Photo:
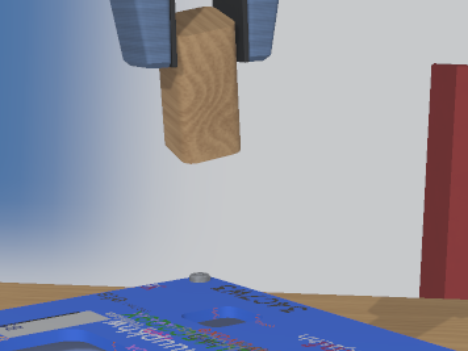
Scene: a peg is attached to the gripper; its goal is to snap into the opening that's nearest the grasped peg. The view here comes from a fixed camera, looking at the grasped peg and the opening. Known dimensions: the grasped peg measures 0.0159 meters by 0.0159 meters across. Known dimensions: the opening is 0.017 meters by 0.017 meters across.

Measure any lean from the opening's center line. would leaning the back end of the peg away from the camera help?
yes
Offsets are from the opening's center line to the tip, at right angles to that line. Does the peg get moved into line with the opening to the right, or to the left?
right
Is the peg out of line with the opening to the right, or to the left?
left
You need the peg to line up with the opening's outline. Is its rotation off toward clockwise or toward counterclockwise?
It's off toward clockwise.
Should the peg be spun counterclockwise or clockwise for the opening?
Counterclockwise
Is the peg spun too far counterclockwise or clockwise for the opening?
Clockwise
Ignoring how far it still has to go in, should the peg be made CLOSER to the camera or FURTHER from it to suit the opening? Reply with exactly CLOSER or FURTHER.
FURTHER
